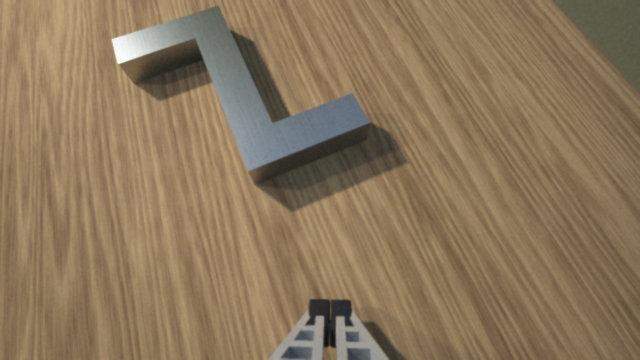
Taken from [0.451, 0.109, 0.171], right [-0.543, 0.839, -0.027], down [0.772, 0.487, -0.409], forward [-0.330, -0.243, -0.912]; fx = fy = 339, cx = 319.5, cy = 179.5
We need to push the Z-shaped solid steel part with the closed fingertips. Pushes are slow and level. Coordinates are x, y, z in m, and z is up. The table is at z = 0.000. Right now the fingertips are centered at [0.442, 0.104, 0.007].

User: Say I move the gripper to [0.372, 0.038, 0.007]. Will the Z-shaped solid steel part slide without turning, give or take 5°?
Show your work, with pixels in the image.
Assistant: The push goes from [330, 307] to [298, 128].
In the image, it goes mostly up.
The center of mass is at [235, 88].
The push's line passes right of the center of mass.
Pushing up, right of the center of mass, turns it counterclockwise.
Answer: No

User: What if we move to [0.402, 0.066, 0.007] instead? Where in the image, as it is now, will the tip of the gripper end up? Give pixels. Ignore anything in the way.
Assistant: [309, 194]
